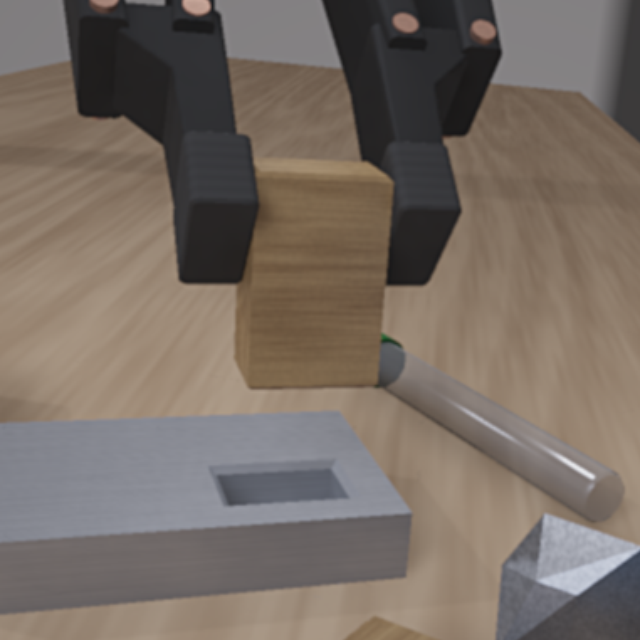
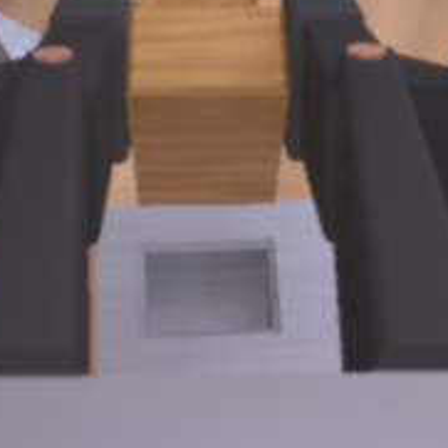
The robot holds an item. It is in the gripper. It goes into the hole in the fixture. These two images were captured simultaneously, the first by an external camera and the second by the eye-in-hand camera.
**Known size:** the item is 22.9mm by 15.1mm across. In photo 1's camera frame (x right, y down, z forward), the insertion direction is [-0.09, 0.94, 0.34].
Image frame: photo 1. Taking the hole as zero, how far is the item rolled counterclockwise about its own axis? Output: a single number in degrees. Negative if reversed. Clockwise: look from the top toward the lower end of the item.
-2

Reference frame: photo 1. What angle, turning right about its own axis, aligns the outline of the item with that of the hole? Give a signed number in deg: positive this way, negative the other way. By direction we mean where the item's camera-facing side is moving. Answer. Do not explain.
+2

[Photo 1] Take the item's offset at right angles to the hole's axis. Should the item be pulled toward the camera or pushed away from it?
pushed

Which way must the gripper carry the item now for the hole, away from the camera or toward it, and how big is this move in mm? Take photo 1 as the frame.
Away from the camera, 11 mm.

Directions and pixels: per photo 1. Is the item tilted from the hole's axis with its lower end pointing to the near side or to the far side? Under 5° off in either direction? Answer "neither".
neither

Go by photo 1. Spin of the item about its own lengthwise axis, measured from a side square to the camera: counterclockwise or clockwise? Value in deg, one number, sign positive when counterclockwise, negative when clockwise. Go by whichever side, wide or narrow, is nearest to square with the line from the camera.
+13
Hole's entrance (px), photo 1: (283, 481)
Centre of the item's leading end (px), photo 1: (304, 375)
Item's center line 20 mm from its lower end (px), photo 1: (310, 267)
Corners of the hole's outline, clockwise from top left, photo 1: (216, 468), (331, 462), (352, 494), (230, 502)
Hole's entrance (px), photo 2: (207, 287)
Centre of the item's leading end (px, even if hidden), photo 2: (205, 167)
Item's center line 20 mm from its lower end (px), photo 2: (206, 108)
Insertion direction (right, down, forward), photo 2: [0.00, 0.52, 0.86]
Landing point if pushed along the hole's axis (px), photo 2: (205, 229)
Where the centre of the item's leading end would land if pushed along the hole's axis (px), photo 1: (296, 507)

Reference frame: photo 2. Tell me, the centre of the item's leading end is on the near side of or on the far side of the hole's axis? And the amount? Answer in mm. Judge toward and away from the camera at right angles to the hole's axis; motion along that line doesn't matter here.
12 mm to the far side

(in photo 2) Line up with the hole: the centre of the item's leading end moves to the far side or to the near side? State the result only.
Near side
